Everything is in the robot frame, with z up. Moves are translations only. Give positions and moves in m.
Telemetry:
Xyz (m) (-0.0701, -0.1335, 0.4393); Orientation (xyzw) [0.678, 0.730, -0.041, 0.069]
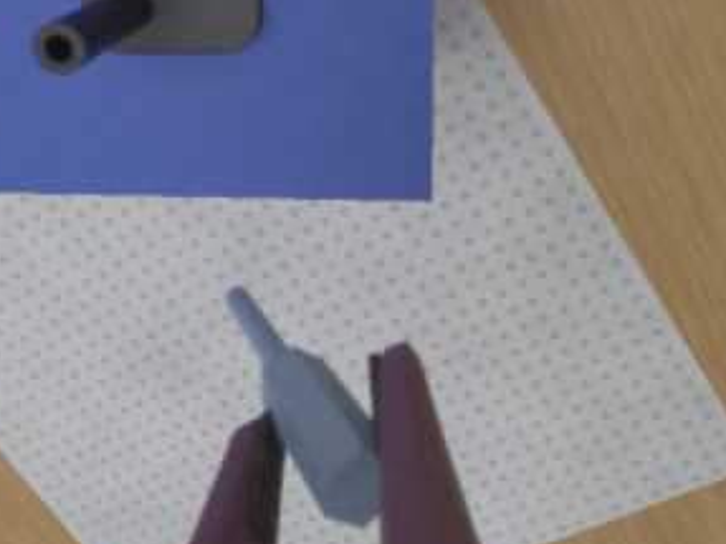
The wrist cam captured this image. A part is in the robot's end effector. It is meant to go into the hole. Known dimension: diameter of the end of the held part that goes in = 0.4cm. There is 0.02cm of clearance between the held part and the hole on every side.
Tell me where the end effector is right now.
(-0.0701, -0.1335, 0.4393)
